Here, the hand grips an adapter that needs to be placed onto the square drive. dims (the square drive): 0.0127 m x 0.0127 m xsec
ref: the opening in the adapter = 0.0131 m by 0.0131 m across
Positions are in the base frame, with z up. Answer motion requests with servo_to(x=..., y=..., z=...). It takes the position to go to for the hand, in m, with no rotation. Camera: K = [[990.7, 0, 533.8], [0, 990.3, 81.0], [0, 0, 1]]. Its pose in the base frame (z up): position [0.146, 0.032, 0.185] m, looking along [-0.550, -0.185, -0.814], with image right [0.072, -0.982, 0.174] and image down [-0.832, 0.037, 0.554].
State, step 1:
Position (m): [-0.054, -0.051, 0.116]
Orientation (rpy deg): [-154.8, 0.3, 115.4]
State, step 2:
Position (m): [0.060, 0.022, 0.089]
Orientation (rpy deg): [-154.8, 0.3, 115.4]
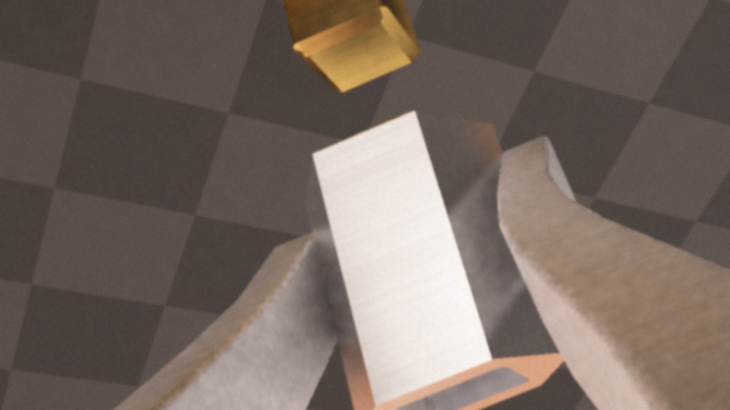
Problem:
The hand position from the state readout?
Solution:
[0.060, 0.022, 0.089]
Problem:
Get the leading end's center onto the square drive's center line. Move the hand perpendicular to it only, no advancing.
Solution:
servo_to(x=0.067, y=0.024, z=0.092)
